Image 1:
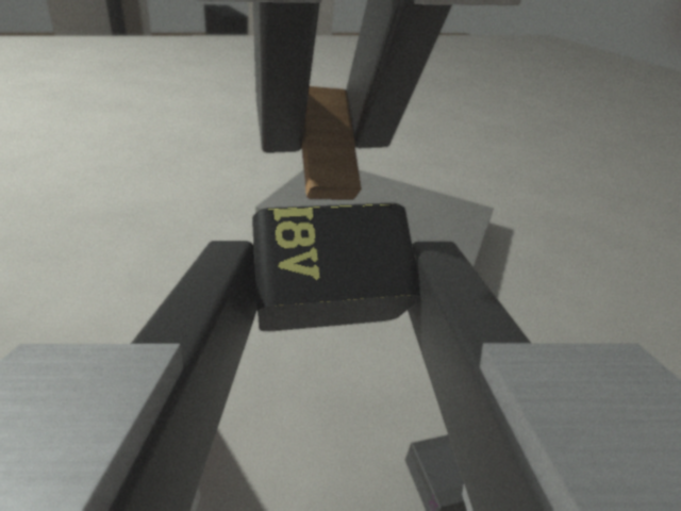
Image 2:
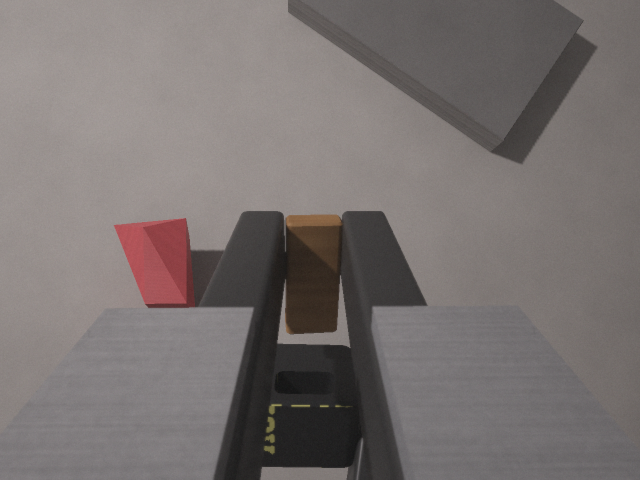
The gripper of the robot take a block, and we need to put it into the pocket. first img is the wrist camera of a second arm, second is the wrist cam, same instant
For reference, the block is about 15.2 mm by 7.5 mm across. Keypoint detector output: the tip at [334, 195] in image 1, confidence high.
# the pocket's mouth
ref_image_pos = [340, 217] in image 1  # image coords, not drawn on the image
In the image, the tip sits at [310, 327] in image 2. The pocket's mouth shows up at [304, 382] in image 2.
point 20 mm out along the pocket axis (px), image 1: [331, 150]
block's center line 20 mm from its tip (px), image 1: [326, 135]
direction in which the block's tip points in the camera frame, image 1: [0.12, 0.94, -0.31]
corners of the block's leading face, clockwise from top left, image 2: [287, 322], [331, 320], [335, 332], [288, 334]
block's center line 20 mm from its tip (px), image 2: [312, 268]
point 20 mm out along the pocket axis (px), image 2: [306, 323]
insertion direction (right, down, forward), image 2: [-0.04, 0.93, 0.37]
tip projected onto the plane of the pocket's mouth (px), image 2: [309, 359]
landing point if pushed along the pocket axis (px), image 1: [339, 233]
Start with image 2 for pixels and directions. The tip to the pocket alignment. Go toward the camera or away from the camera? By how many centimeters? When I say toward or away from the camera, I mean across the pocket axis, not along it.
1.0 cm toward
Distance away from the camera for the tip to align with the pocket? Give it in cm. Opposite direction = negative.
-1.0
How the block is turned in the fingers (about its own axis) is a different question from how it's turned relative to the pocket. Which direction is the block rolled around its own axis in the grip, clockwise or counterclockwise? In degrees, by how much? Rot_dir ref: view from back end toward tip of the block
7° counterclockwise
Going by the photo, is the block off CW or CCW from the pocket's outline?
It's off 7° CCW.
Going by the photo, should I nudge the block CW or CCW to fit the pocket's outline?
Nudge it 7° CW.
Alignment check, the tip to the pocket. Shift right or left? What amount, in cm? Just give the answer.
0.1 cm left
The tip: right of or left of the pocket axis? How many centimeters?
0.1 cm right
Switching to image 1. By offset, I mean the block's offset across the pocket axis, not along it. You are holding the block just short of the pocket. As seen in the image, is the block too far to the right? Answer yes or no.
No
